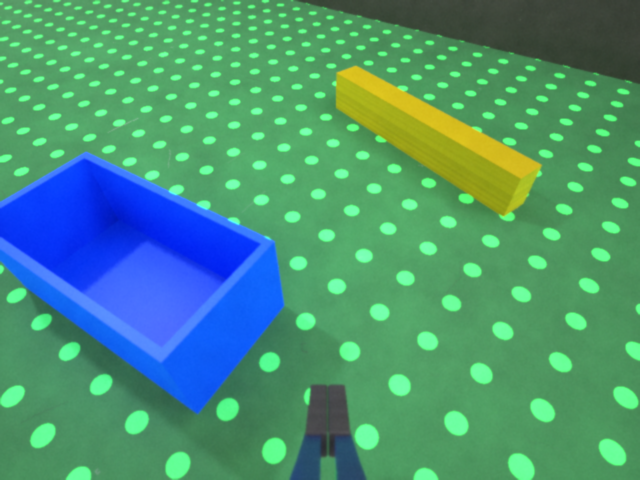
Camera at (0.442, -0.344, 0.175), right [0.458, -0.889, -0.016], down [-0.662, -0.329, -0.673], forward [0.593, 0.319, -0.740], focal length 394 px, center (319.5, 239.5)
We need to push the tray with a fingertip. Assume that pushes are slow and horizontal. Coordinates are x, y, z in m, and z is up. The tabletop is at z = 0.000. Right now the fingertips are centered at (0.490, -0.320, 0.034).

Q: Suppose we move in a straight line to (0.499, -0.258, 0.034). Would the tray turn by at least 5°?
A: No.

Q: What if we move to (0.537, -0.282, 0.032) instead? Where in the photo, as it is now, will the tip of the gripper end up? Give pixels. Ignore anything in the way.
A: (299, 266)

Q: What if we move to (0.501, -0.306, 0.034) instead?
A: (307, 349)
